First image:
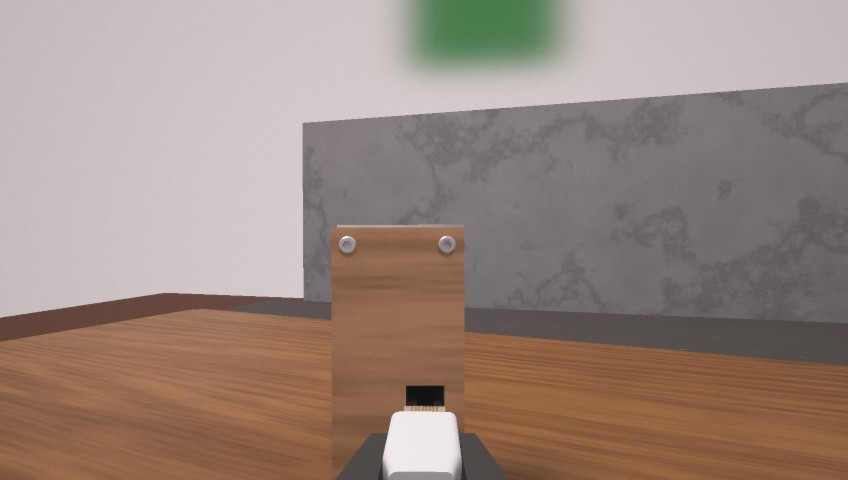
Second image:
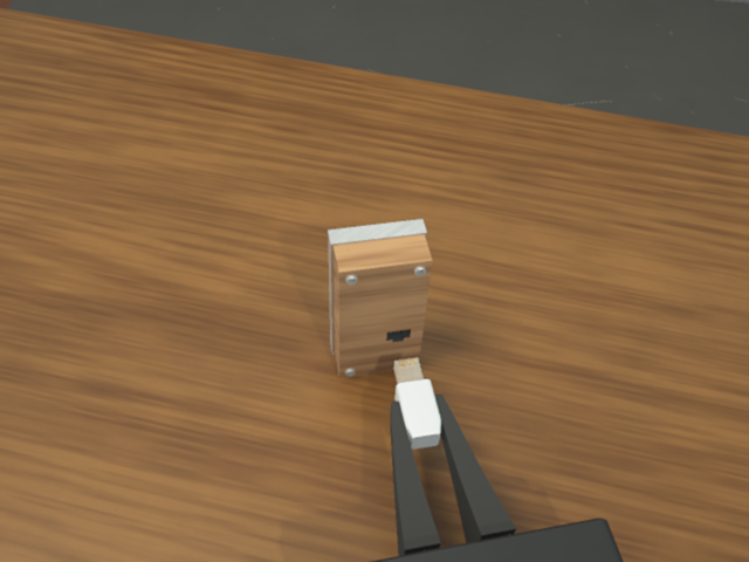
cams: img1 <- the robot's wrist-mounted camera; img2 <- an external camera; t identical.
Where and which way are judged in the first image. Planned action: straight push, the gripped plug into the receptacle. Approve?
Yes. It's lined up and straight, so slide it straight in.
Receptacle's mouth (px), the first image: [425, 396]
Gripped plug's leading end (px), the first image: [424, 417]
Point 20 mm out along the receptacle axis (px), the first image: [424, 421]
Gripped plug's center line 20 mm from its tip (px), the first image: [423, 448]
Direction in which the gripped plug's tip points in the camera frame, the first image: [0.02, -0.01, 1.00]
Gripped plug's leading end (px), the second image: [405, 362]
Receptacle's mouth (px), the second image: [398, 334]
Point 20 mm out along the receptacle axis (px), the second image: [407, 368]
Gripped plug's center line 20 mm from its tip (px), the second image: [414, 397]
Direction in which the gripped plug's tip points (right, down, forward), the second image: [-0.19, -0.76, 0.62]
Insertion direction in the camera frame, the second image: [-0.20, -0.76, 0.62]
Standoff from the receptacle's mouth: 16.8 mm
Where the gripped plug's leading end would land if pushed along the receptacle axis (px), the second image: [398, 335]
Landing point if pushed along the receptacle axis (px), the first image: [425, 397]
